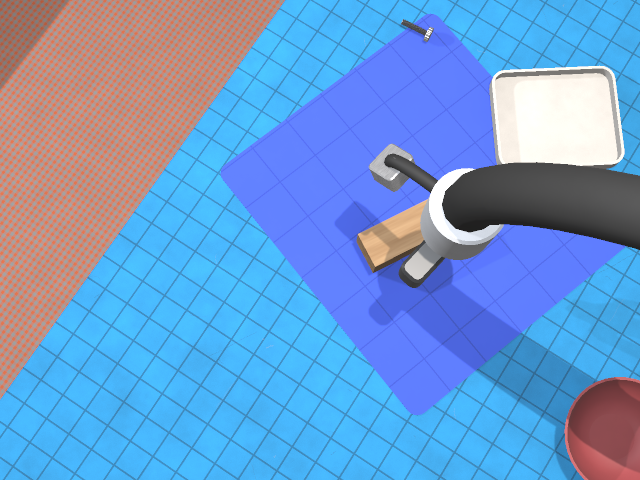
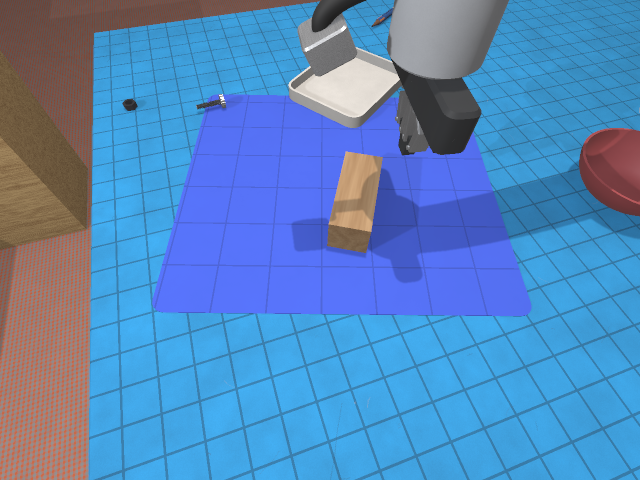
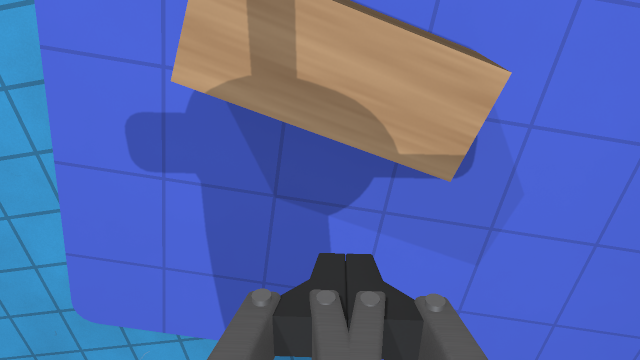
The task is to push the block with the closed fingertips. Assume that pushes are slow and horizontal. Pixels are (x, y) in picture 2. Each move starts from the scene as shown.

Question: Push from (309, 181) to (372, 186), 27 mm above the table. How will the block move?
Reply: It slides, and turns clockwise by about 40° (seen from above).

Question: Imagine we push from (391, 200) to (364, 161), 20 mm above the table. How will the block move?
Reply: It slides, and turns counterclockwise by about 20° (seen from above).

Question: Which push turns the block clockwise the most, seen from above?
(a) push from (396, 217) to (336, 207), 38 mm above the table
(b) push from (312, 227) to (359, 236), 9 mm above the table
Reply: (a)
